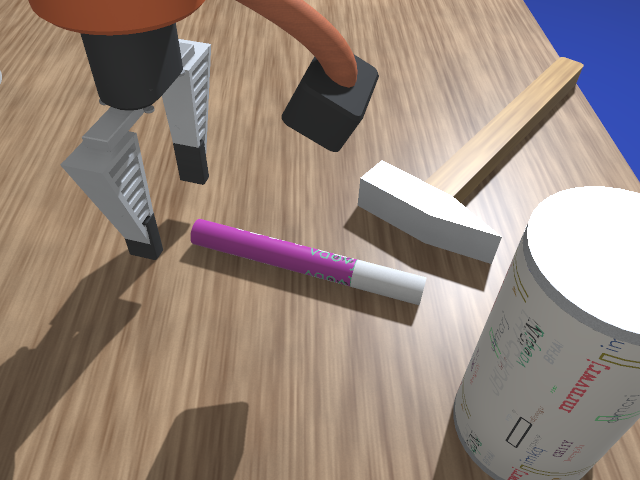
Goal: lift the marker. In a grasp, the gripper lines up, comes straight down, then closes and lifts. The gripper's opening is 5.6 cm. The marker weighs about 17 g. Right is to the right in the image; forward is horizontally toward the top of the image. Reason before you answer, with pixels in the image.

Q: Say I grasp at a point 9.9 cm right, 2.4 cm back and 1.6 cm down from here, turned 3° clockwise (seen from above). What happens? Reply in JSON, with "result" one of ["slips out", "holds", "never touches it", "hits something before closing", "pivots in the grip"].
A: Open fingertips: [324, 300] and [352, 232]
Their height above the table: 0.7 cm
Way in: clear.
The fingers overlap it by 1.0 cm from their tips.
Width at the pads: 1.6 cm
Once gripped, the pads press on it head-on.
Weight: about 17 g
Center of mass: [305, 260], 1.9 cm horizontally from the middle of where it's gripped
The pads can hold that.
Answer: {"result": "holds"}
